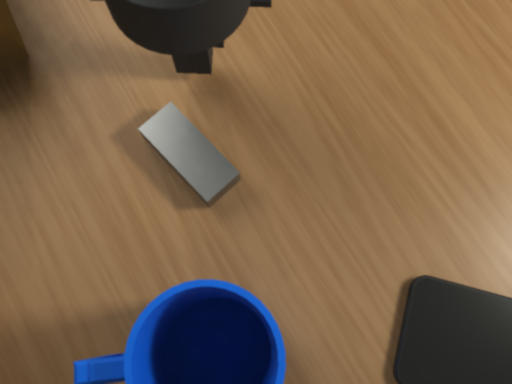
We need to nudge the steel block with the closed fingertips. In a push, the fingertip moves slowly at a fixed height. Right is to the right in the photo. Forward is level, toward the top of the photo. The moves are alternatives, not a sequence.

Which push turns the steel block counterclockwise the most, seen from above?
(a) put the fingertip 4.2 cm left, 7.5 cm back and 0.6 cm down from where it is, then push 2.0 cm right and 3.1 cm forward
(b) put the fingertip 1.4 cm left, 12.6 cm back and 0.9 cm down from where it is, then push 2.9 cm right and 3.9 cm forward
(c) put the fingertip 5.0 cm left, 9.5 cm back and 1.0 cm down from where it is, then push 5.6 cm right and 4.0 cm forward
(b)

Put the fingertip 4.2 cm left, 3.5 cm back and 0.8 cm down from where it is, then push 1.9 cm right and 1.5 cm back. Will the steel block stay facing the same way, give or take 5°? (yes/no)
yes

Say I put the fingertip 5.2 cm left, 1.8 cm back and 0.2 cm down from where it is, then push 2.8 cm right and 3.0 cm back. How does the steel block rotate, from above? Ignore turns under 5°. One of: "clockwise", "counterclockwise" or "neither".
neither

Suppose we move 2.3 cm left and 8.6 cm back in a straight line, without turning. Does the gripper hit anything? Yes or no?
Yes

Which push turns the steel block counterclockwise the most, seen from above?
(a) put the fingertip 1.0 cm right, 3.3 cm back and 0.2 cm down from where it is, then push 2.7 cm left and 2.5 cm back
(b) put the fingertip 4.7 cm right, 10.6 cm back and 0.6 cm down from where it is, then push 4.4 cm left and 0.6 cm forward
(a)

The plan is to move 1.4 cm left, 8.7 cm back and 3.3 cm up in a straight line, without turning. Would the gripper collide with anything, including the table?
No

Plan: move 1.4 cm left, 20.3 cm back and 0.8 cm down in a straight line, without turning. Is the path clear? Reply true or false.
false
